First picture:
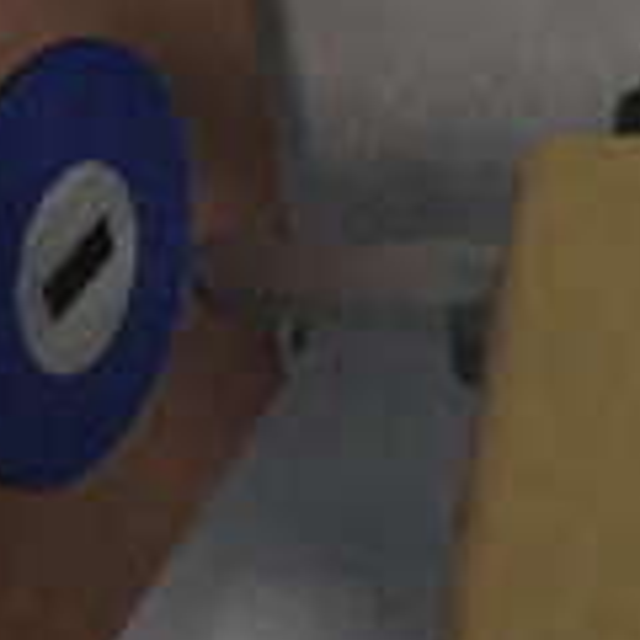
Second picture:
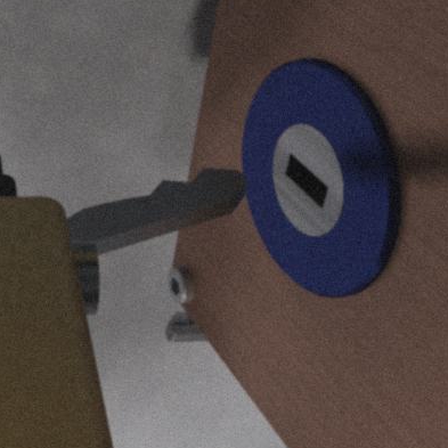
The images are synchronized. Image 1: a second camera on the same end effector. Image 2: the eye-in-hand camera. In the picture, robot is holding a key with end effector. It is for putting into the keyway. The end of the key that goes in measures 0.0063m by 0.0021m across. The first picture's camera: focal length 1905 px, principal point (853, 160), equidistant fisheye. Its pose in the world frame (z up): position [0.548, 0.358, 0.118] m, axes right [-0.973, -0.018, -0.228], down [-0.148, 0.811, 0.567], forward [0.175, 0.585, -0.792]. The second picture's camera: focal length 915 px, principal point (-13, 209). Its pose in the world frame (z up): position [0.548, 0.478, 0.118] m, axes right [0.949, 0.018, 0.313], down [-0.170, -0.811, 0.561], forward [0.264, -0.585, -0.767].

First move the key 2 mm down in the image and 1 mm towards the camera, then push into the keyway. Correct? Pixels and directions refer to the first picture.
Not yet. Tilt the key's tail end 6° down in the image and 5° away from the camera, pivoting on its tip. Then make that move, and guide it straight in.
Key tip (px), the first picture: (193, 265)
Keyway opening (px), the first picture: (78, 269)
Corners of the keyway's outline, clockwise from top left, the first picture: (104, 212), (114, 251), (53, 326), (41, 287)
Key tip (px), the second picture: (242, 182)
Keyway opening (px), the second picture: (306, 180)
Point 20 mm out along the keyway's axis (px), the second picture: (139, 211)
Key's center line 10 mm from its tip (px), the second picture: (157, 208)
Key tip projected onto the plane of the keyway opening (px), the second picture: (295, 172)
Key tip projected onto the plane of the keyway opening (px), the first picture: (95, 245)
